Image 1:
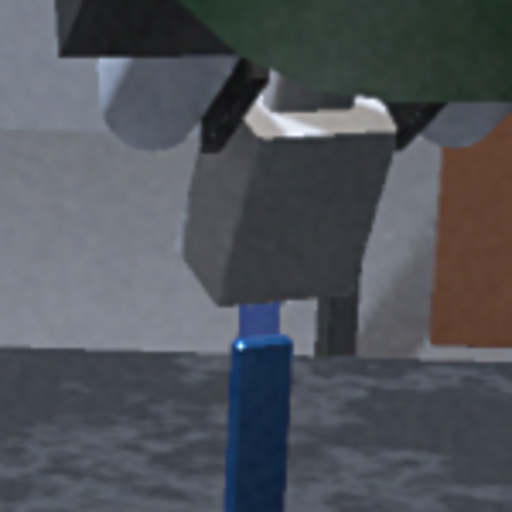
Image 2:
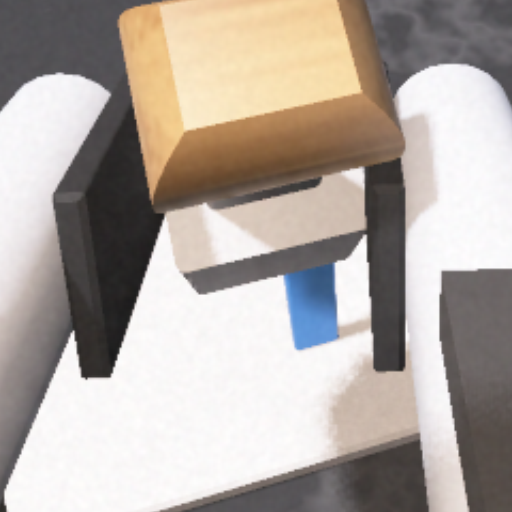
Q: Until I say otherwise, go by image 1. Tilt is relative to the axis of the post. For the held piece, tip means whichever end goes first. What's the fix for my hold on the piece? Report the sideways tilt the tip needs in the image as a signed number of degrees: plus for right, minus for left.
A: 10.2°
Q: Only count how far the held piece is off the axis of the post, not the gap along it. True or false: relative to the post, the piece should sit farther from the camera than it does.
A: True
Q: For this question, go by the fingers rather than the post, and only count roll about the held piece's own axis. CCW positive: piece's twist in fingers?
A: +12.8°
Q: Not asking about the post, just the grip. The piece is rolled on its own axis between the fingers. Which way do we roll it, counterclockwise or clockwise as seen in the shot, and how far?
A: Clockwise, 12.8°
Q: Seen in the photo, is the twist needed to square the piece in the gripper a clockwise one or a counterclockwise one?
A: It's a clockwise twist.
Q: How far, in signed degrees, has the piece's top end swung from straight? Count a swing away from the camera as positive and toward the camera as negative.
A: -18.8°
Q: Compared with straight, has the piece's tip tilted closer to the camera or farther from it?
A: Farther from the camera.
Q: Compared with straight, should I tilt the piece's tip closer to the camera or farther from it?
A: Closer to the camera.
